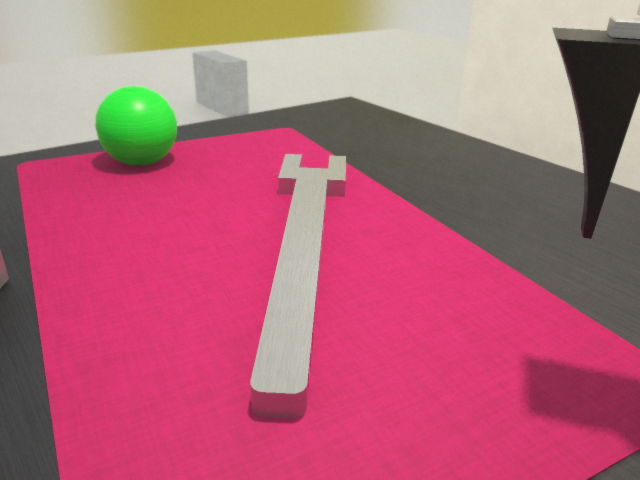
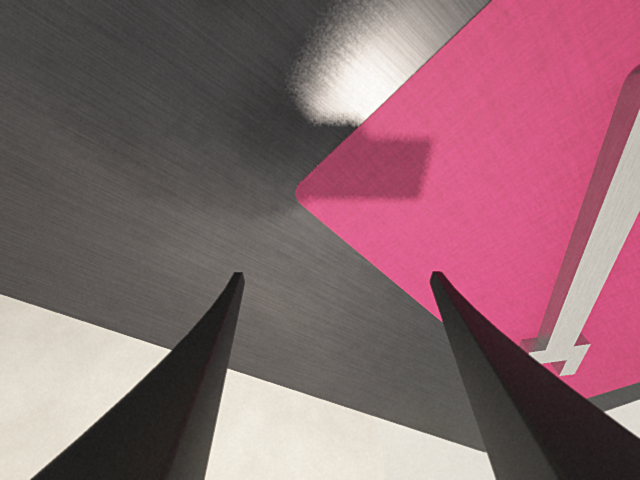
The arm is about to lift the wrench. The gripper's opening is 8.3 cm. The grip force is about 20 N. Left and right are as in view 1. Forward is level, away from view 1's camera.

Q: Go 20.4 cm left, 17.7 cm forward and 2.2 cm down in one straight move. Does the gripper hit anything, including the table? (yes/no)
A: no
